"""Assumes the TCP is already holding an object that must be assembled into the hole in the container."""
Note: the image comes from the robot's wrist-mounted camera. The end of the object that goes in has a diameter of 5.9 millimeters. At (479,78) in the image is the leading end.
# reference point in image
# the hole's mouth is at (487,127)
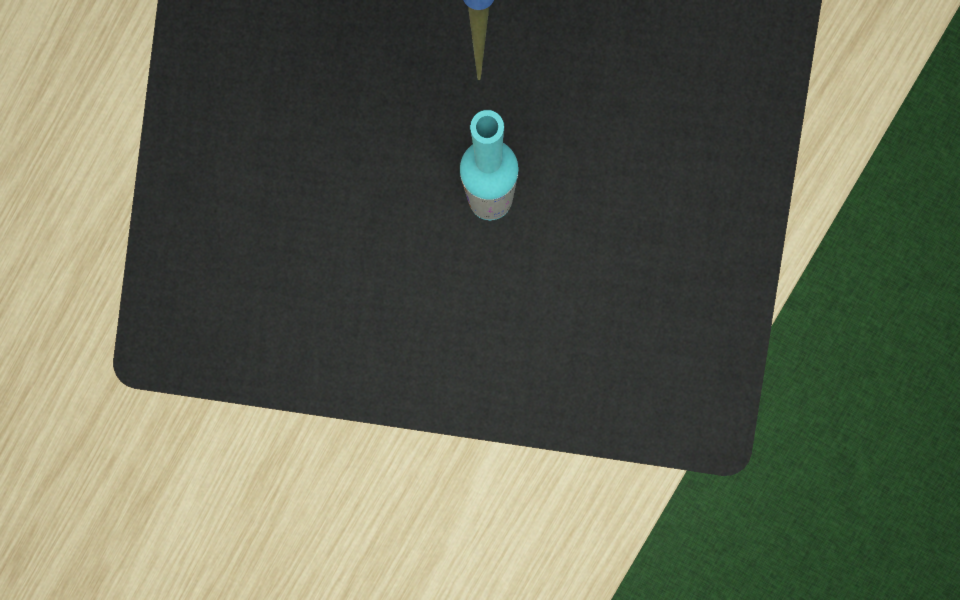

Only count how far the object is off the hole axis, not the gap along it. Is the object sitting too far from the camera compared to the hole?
Yes
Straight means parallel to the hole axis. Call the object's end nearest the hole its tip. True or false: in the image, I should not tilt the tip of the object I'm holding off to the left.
True
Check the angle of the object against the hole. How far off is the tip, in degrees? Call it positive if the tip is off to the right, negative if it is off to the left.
-2°
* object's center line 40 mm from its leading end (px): (478,15)
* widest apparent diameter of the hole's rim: 23 px
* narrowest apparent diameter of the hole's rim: 22 px
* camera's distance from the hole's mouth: 20.3 cm
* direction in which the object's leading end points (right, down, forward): [0.00, 0.00, 1.00]
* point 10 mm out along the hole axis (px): (486,118)
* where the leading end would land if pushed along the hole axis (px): (480,91)
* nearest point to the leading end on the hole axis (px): (486,115)
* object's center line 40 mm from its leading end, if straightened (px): (474,18)
